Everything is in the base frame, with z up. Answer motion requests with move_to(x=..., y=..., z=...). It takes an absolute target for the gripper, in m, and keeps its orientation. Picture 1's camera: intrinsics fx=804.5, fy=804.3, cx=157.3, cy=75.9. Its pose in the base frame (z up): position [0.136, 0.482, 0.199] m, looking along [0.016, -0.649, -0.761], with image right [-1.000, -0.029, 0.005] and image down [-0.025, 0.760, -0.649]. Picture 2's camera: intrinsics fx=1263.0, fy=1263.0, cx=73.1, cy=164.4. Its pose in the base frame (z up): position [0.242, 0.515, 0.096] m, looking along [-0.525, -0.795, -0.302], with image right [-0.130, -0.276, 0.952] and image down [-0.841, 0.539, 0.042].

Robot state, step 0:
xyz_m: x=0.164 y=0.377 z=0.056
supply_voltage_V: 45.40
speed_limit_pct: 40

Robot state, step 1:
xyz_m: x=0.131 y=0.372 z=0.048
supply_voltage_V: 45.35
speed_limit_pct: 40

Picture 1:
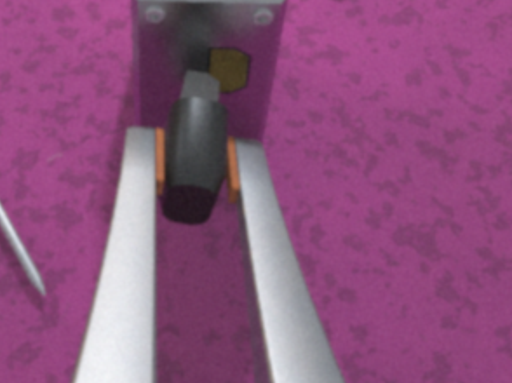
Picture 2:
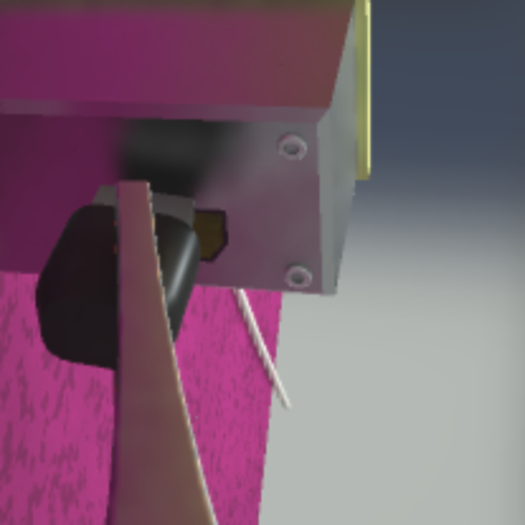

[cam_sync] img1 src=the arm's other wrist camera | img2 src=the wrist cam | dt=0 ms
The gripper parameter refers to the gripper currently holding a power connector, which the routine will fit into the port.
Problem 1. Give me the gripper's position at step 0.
x=0.164 y=0.377 z=0.056

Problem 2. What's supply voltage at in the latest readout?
45.35 V
